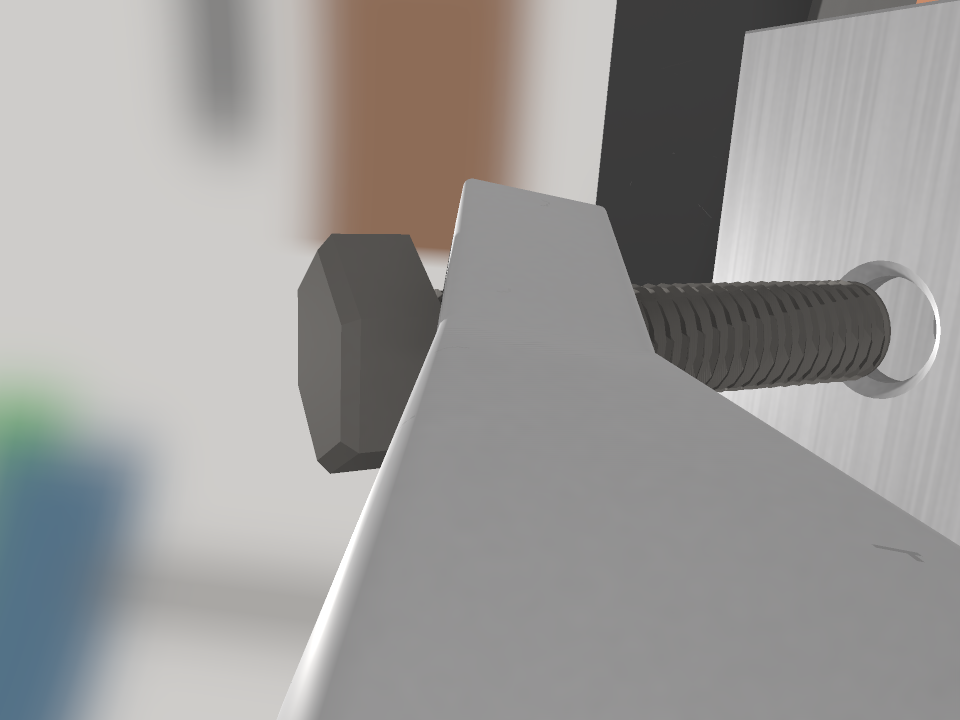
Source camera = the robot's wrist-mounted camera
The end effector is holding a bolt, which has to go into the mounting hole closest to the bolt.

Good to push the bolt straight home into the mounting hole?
Yes. It's lined up and straight, so guide it straight in.
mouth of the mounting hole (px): [876, 329]
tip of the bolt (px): [850, 330]
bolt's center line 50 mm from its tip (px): [353, 357]
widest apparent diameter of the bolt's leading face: 97 px
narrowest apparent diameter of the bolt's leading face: 80 px
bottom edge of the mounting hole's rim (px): [878, 383]
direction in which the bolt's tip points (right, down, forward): [0.91, -0.05, 0.40]
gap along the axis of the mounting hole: 4.1 mm
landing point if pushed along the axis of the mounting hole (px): [880, 329]
